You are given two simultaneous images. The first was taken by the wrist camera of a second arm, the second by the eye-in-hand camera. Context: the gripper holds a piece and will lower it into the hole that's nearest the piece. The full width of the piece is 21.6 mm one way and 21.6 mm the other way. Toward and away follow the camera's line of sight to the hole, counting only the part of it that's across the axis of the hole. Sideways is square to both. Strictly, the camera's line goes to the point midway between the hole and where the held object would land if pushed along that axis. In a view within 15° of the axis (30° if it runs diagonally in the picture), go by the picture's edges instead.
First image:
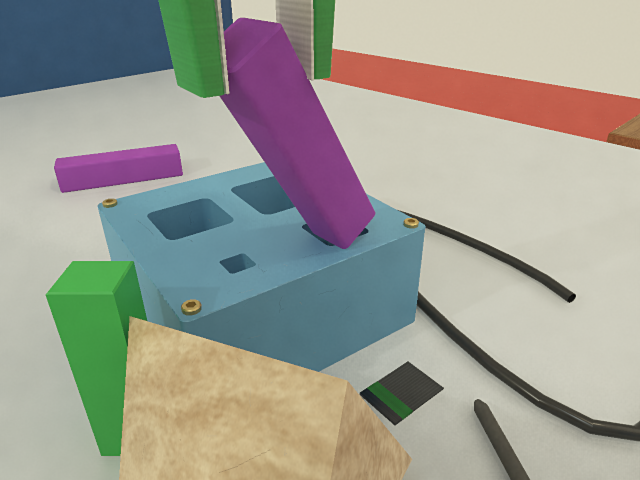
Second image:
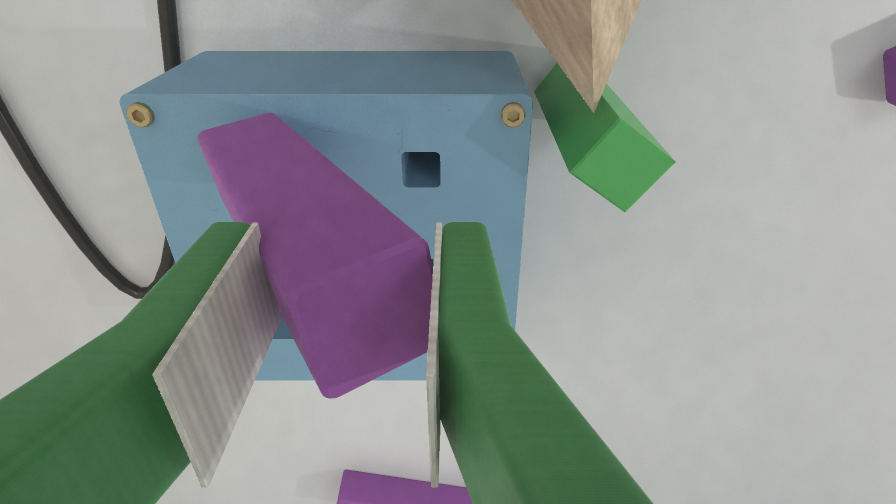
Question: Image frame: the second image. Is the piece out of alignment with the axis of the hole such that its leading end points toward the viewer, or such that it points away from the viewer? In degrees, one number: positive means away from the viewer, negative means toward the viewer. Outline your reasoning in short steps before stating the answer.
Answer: Leading end at (249, 157)
50 mm back along its center line: (299, 222)
If it were straight, that would be at (165, 256)
The difference has a component of 80.3 px toward the viewer
At about 3.97 px/mm, that's 80.3 / 3.97 = 20.2 mm
Its back end leans asin(20.2 / 50) = 24° that way, so its leading end points away from the viewer
Answer: 24
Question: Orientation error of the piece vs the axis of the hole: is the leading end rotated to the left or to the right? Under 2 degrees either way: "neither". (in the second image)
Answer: left
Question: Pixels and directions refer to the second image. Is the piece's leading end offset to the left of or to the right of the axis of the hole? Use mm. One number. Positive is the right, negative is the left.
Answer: -4.3
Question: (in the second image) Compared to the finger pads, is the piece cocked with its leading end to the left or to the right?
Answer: left
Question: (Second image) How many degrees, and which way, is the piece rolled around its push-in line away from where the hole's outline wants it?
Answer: 7° counterclockwise.
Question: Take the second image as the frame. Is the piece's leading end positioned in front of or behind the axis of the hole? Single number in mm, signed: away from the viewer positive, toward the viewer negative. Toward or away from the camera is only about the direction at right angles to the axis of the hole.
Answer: -4.2
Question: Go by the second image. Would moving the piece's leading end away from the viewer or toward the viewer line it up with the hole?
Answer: away
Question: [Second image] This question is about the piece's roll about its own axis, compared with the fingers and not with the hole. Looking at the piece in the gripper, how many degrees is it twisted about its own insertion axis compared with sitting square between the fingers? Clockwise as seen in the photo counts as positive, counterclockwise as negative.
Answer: -9°
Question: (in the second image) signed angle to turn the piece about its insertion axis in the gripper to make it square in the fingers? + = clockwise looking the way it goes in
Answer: +9°
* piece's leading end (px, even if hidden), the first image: (344, 223)
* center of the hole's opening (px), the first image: (335, 228)
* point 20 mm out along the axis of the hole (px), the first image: (335, 187)
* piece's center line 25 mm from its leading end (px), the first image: (321, 185)
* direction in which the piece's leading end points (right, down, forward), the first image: [0.38, 0.57, 0.73]
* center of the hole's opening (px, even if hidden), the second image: (260, 169)
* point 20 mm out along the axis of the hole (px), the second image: (236, 201)
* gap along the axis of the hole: 5.3 mm
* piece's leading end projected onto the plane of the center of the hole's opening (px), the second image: (255, 150)
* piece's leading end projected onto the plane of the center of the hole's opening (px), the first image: (343, 234)
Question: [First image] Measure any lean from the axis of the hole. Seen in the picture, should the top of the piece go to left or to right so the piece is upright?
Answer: right
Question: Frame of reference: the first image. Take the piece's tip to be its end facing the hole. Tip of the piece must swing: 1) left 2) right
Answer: 1
